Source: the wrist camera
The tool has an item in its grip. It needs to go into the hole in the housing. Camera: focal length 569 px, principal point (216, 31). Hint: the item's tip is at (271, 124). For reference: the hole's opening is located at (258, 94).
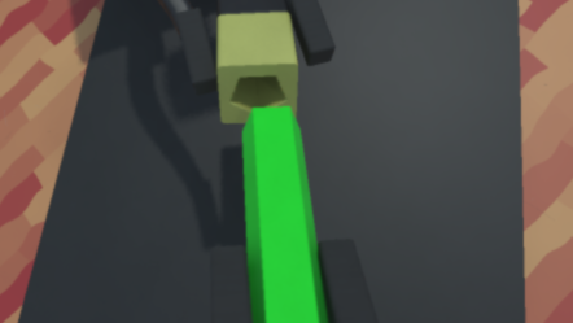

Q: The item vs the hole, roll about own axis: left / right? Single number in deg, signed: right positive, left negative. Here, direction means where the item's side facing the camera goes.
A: 0
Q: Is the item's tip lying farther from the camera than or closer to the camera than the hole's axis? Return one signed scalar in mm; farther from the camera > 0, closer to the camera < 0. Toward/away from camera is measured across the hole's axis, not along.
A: 0.9
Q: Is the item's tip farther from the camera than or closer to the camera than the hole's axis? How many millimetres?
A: farther, 0.9 mm
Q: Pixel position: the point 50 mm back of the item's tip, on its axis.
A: (286, 287)
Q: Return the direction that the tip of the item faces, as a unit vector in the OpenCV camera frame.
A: [0.00, -0.63, 0.78]
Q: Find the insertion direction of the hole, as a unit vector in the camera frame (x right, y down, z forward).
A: [0.00, -0.63, 0.78]
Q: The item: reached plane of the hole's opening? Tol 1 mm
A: no
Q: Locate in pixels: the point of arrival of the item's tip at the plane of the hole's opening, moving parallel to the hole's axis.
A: (268, 95)
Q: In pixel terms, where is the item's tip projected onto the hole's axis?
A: (260, 123)
